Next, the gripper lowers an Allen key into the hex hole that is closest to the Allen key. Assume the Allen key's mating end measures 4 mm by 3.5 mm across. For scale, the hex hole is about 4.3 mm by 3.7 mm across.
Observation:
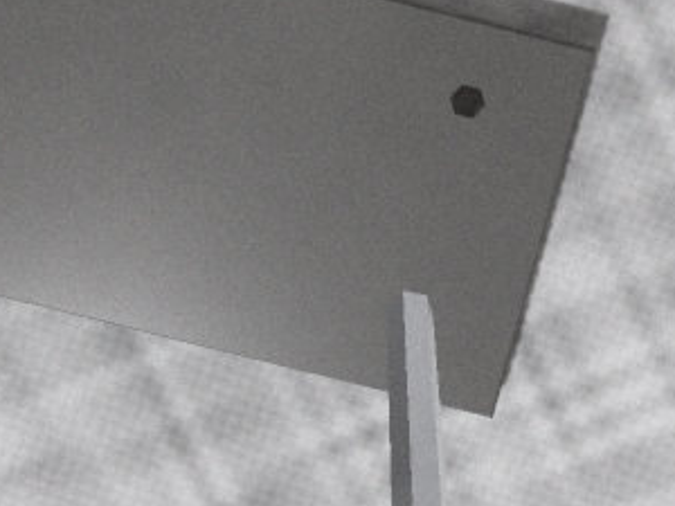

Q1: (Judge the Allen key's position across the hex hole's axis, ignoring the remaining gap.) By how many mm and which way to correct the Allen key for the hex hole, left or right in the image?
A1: 1.9 mm right
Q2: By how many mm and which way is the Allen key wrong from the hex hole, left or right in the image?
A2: 1.9 mm left
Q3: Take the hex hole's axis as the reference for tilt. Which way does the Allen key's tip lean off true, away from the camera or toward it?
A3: Toward
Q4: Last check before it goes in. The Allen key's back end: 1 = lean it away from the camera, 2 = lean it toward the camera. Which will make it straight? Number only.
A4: 2
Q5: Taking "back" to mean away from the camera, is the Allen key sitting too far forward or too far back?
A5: too far forward
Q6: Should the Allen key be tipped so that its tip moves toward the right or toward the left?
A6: Its tip should move toward the right.
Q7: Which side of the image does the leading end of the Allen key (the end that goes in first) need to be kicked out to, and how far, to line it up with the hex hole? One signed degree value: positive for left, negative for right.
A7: -7°
